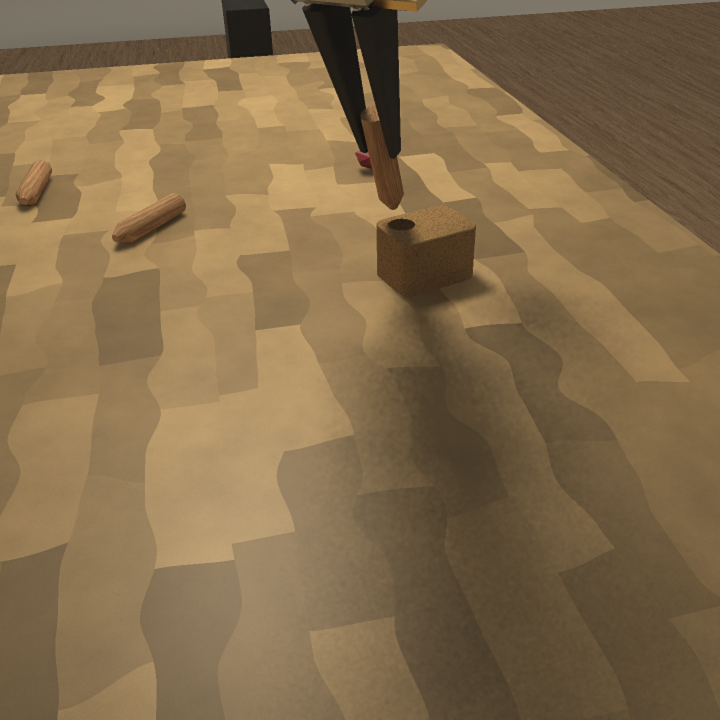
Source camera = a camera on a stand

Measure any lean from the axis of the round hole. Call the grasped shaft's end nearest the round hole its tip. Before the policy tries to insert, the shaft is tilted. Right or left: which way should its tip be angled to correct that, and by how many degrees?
Left, 9 degrees
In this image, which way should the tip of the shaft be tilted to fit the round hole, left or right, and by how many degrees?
Left, 9 degrees
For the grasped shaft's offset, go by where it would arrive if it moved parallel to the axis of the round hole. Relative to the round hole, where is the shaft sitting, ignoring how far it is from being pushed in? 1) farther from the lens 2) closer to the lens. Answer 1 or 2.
1
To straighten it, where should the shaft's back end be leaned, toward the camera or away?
It should be leaned away from the camera.
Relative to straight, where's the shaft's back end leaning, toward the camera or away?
It's leaning toward the camera.
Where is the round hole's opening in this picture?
(401,224)
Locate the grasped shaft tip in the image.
(393,207)
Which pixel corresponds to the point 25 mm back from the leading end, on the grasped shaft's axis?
(388,179)
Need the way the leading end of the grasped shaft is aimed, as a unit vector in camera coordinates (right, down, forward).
[0.18, 0.63, 0.76]
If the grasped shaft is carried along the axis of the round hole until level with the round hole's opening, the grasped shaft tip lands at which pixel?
(393,218)
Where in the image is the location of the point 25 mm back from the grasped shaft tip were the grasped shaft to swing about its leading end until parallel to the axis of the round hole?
(393,174)
